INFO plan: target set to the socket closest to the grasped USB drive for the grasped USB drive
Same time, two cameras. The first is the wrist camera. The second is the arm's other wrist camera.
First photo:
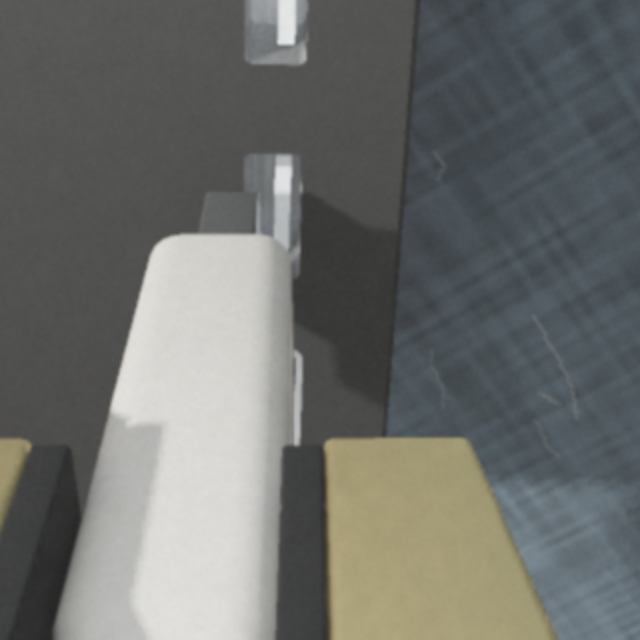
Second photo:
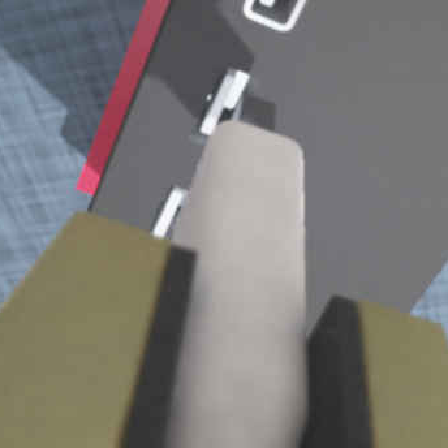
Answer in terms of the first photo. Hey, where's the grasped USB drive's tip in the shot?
[235, 251]
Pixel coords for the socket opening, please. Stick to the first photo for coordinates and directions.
[272, 218]
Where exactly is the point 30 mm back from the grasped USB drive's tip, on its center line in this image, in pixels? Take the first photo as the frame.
[204, 505]
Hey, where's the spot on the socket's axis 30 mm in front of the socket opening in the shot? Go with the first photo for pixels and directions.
[259, 430]
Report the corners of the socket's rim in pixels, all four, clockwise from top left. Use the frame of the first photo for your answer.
[243, 153], [302, 155], [298, 279], [243, 277]
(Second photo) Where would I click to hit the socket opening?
[223, 110]
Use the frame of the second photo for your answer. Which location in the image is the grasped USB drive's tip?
[243, 135]
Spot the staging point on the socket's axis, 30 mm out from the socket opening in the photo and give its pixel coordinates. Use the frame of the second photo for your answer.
[191, 269]
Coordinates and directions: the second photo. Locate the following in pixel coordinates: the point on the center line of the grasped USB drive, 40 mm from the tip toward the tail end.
[210, 403]
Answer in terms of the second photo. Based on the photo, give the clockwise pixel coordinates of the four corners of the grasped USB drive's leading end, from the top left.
[243, 91], [276, 103], [244, 177], [212, 166]
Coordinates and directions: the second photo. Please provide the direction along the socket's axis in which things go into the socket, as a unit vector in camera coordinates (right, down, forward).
[0.04, -0.47, 0.88]
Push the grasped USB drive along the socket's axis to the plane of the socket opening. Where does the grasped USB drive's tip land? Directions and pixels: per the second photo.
[246, 114]
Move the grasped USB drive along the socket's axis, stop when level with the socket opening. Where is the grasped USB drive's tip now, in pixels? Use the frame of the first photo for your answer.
[238, 224]
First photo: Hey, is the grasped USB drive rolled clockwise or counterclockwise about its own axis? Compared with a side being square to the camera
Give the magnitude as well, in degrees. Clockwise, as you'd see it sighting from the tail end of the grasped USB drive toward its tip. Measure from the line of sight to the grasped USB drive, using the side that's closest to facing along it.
counterclockwise, 8.5 degrees
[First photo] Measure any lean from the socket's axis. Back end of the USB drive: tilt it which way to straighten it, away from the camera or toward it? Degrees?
Toward the camera, 1.9°
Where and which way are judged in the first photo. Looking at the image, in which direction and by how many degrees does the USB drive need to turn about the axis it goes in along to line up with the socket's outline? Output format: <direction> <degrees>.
clockwise 2.6
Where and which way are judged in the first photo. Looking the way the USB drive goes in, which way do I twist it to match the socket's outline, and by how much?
Clockwise, 2.6°
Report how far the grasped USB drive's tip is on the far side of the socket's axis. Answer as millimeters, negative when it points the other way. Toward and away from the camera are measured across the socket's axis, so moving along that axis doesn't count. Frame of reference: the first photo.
+1
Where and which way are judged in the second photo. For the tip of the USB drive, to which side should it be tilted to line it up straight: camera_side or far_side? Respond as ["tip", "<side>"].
["tip", "camera_side"]
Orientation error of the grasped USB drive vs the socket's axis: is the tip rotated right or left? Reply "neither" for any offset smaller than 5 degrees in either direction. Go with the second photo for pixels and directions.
neither
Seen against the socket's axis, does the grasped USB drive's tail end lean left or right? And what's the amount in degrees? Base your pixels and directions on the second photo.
right, 0.7 degrees
